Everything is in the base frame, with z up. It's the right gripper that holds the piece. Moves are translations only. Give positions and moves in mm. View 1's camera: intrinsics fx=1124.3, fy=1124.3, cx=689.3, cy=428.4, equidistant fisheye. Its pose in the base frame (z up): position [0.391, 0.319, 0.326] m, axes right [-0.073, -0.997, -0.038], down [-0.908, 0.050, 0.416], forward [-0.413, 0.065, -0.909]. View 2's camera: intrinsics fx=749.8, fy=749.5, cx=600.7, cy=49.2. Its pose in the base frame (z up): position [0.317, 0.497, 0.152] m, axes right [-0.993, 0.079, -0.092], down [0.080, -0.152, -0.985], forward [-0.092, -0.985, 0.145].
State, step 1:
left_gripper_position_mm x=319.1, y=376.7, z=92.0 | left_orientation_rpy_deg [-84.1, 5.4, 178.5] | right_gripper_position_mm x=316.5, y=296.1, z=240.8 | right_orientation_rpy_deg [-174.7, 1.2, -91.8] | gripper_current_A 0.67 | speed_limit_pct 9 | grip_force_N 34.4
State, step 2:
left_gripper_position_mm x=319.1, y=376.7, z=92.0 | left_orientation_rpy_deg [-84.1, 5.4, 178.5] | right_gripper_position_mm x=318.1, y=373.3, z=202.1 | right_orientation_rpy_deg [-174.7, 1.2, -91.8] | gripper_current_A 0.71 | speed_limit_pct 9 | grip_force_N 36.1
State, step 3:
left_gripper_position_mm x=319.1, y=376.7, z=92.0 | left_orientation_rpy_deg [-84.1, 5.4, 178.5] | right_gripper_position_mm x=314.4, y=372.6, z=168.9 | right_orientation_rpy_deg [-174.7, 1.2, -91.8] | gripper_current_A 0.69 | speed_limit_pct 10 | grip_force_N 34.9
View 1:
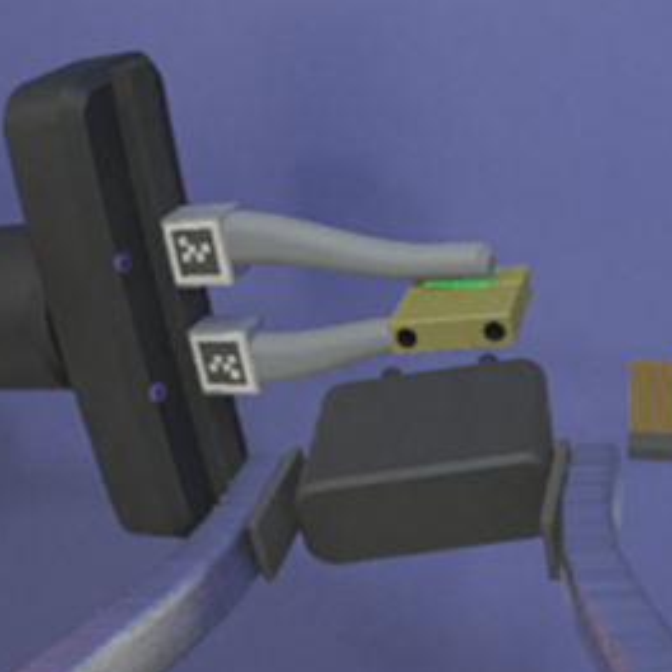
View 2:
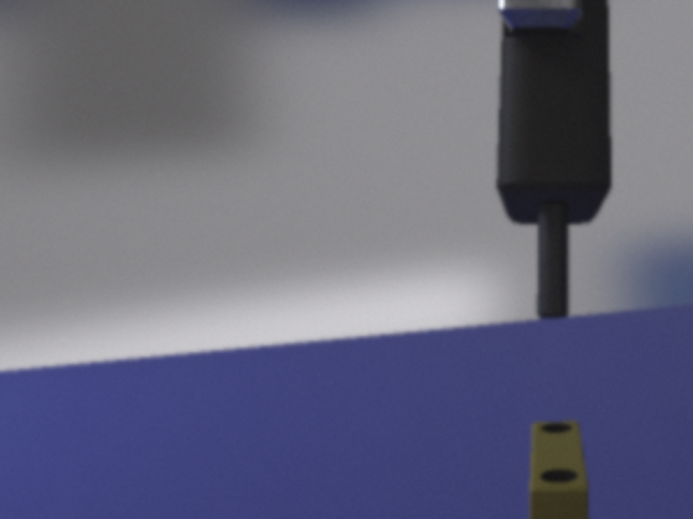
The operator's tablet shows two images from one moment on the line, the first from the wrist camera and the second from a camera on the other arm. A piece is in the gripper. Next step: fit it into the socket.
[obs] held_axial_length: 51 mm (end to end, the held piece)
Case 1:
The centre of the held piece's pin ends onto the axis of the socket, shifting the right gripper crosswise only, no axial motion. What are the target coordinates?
x=313.5, y=374.4, z=168.8
